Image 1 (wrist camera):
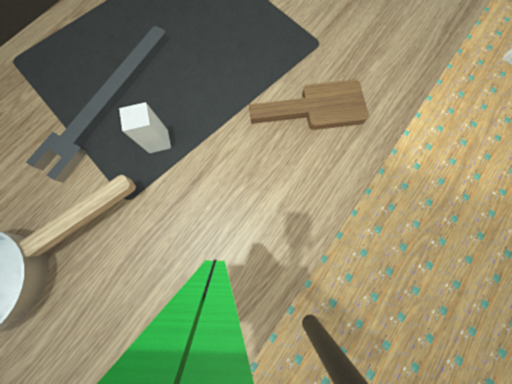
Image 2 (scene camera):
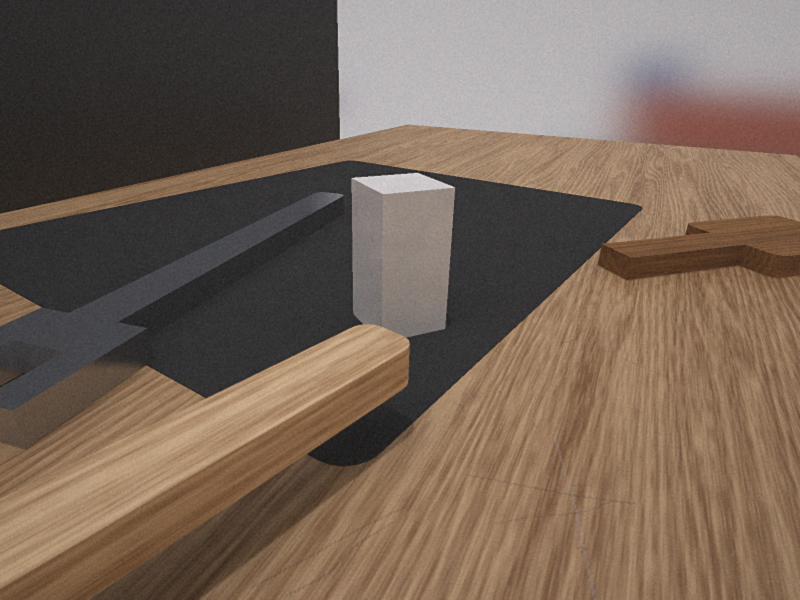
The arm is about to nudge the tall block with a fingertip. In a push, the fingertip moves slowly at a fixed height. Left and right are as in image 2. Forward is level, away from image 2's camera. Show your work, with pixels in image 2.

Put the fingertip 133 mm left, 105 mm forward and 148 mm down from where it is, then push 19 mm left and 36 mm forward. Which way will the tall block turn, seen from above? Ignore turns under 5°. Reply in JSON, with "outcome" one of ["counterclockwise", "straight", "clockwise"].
Center of mass: (399, 255)
Path: (458, 334) to (412, 297)
Looking along the push, its line passes 8 mm right of the center of mass.
Pushing on the right turns it counterclockwise.
Answer: {"outcome": "counterclockwise"}
